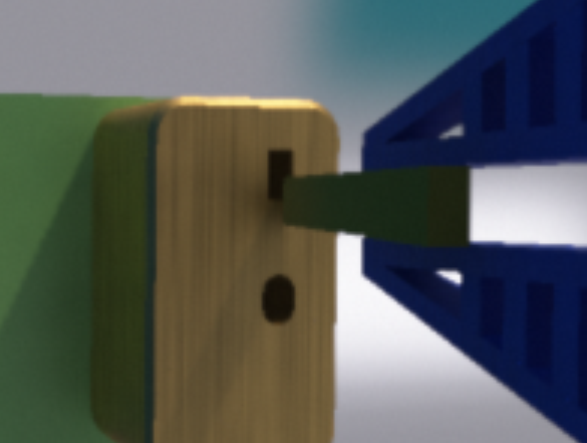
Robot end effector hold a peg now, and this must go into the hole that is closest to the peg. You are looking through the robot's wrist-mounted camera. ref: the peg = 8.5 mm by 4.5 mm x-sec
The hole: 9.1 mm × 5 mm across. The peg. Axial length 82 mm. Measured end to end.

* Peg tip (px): [296, 201]

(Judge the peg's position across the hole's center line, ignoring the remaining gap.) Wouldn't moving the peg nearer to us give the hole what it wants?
Yes

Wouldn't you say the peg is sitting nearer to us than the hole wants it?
No

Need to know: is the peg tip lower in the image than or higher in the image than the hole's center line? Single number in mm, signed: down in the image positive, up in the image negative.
4.6
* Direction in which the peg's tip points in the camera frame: [0.02, -0.03, 1.00]

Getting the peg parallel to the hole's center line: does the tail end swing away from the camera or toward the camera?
Away

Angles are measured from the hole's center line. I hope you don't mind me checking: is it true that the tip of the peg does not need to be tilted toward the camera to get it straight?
No
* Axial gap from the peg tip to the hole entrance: 0.8 mm

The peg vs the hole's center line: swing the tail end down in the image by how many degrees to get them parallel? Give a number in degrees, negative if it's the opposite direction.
0
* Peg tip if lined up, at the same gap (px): [282, 175]
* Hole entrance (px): [280, 175]
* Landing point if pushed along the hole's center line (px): [293, 201]
